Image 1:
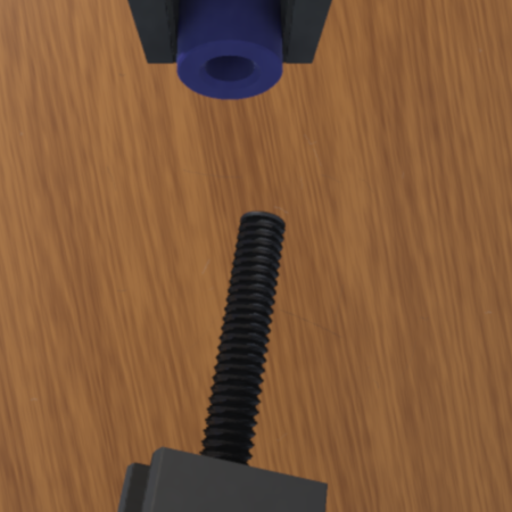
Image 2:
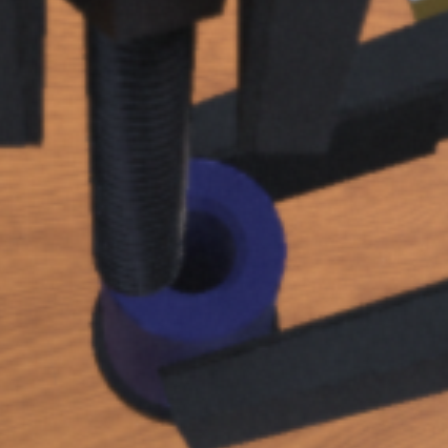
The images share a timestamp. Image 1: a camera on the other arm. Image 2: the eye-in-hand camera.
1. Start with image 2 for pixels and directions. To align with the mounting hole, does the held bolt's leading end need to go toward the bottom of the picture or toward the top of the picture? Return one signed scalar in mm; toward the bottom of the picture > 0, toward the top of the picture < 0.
-7

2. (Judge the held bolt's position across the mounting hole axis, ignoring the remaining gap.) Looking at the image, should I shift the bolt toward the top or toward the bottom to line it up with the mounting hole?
Shift it toward the top of the image.

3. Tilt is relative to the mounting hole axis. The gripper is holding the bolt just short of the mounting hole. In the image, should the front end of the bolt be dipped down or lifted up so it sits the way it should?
up

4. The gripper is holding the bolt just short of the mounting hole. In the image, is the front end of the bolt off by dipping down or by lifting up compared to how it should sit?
down
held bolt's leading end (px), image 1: (263, 220)
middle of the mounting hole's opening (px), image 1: (229, 73)
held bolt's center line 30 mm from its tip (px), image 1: (234, 398)
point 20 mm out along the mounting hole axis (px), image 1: (229, 177)
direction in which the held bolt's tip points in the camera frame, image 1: [0.16, -0.87, 0.47]
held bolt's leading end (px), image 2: (137, 257)
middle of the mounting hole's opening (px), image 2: (192, 248)
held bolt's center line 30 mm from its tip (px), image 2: (139, 84)
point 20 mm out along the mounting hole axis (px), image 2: (197, 189)
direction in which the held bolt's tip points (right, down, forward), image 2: [-0.02, 0.33, 0.94]
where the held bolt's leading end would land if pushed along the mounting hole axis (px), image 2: (138, 322)
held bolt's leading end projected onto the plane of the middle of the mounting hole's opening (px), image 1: (260, 94)

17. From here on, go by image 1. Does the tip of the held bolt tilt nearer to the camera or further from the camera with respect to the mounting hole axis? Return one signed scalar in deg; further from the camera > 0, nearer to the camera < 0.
3

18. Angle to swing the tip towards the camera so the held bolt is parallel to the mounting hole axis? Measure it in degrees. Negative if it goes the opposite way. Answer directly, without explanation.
3

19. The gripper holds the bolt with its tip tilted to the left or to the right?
The tip is tilted to the right.

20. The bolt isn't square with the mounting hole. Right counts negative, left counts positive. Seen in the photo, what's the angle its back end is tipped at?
9°

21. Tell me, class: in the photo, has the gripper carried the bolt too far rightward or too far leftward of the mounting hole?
It has carried it too far rightward.
